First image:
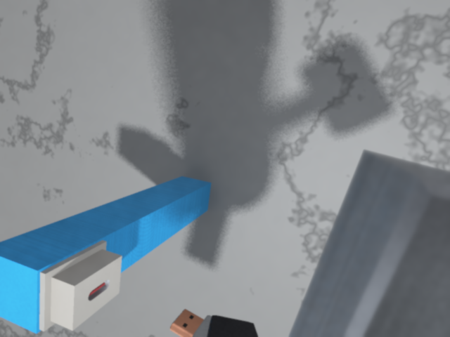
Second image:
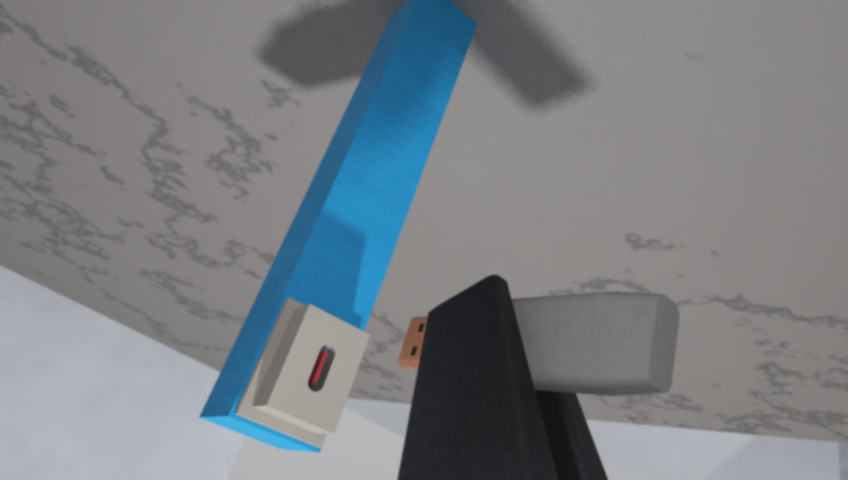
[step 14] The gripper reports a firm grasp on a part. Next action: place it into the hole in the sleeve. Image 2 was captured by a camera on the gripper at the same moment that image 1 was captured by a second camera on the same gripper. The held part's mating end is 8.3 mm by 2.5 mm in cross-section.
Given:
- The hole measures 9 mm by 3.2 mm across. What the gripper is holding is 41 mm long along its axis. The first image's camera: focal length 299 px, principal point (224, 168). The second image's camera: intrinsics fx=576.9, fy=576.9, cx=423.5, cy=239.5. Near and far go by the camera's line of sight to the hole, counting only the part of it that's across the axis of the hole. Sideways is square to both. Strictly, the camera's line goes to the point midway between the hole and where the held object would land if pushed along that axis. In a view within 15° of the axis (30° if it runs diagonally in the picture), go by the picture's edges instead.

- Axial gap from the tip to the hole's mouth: 25 mm
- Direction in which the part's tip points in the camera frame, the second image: [-0.64, 0.13, 0.75]
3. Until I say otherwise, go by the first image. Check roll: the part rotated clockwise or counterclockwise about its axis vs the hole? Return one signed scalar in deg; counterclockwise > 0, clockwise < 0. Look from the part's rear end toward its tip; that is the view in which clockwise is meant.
3
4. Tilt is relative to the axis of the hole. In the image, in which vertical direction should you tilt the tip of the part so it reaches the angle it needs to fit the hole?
Down
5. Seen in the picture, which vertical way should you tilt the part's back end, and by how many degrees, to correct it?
Up, 8°
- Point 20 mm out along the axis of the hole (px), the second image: (374, 357)
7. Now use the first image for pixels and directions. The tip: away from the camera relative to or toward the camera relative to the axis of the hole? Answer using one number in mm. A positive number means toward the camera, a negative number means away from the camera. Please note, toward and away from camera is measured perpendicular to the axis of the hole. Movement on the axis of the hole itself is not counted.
-4
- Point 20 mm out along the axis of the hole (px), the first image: (157, 312)
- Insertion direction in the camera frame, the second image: [-0.55, 0.25, 0.79]
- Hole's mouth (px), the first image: (99, 290)
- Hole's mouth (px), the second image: (321, 367)
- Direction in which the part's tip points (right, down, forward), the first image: [-0.89, -0.34, 0.32]
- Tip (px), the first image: (177, 318)
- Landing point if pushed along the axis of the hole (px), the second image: (338, 357)
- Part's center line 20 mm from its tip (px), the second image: (508, 342)
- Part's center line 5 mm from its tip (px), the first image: (192, 327)
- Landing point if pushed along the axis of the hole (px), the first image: (105, 291)
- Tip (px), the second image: (409, 342)
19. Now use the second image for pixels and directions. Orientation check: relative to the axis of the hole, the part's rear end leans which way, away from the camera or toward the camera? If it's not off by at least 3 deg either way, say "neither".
Away
